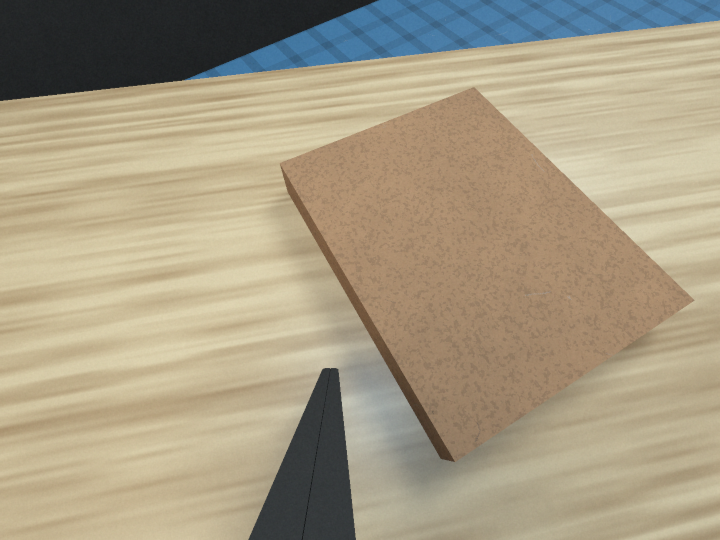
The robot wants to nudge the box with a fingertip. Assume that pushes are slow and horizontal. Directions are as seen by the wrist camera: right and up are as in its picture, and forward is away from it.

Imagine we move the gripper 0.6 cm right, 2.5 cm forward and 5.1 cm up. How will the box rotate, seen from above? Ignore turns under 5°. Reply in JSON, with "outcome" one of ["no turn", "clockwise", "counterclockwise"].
{"outcome": "clockwise"}
